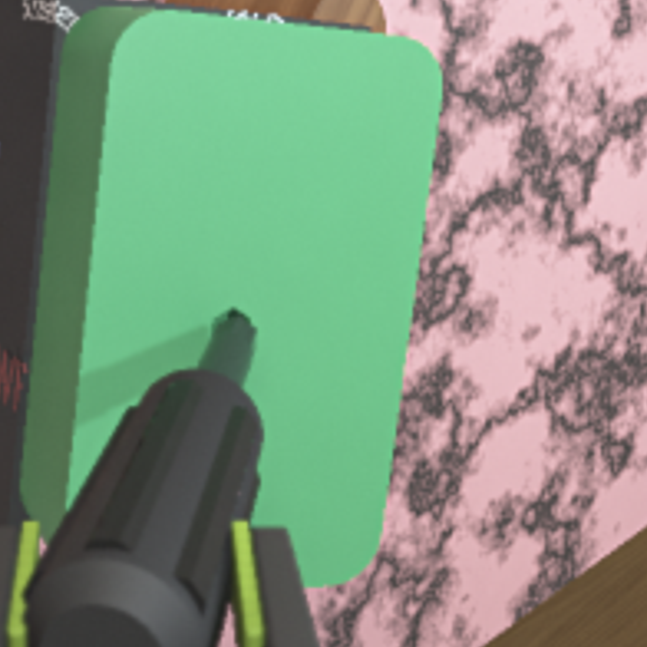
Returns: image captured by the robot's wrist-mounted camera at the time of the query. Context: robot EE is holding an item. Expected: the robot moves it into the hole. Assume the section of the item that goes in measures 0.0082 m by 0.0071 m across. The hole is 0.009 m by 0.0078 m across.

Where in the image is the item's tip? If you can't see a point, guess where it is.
[236, 336]
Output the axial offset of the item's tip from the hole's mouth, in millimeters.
2.6 mm
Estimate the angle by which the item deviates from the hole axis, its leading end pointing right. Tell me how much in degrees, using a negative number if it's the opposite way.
31.8
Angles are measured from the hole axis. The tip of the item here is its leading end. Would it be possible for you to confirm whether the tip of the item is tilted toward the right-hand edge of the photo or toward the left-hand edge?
It is tilted toward the right-hand edge.
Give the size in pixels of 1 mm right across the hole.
5.1
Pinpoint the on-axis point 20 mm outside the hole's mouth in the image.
[279, 365]
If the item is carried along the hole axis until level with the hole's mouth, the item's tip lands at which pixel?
[231, 332]
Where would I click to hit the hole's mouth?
[230, 331]
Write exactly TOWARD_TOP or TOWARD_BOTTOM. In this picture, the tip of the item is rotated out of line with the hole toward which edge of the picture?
TOWARD_TOP
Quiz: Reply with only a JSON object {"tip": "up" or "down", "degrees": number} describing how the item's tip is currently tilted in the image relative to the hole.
{"tip": "up", "degrees": 1.6}
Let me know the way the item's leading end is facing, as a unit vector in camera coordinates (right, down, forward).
[0.21, -0.19, 0.96]
